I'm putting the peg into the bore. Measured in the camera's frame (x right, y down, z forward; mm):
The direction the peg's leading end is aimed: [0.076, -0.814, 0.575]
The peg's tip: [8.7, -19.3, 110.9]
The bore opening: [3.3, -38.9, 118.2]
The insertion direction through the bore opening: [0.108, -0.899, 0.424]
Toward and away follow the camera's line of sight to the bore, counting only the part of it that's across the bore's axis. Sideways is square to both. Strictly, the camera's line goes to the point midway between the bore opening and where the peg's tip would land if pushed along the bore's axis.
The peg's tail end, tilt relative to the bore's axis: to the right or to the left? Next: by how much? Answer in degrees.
Right, 1°
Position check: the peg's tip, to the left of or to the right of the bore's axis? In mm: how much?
Right, 7.6 mm
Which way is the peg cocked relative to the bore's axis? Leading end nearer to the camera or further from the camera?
Further
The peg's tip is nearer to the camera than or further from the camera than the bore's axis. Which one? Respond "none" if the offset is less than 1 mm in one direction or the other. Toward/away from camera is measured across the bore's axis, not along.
Further
